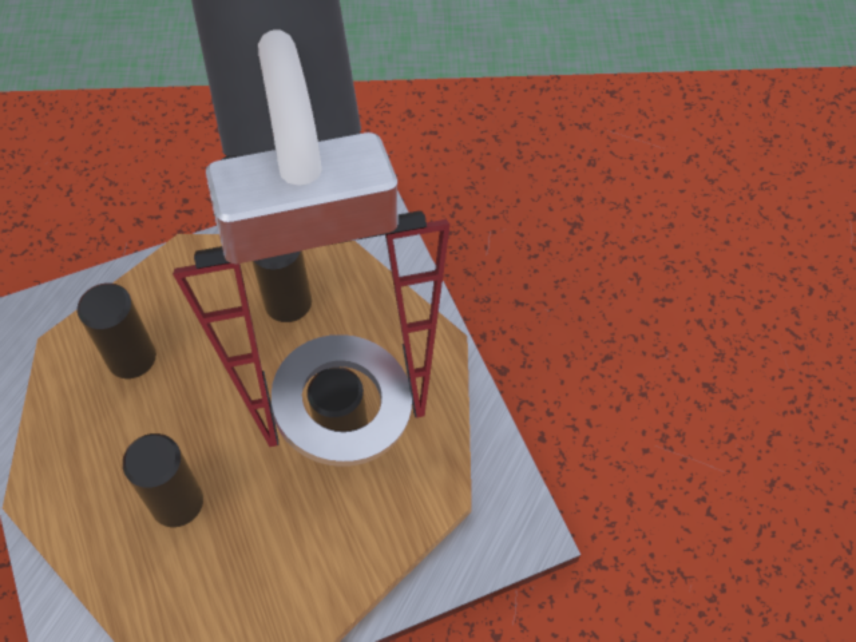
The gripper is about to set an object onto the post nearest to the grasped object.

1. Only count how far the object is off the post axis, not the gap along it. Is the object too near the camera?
Yes
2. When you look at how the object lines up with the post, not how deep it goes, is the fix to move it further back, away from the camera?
Yes
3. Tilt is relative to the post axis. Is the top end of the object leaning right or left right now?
Right
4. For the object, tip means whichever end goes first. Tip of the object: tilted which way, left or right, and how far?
9° to the left
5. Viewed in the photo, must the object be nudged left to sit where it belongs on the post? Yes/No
Yes
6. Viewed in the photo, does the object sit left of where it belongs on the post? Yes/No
No
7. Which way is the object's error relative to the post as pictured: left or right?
Right
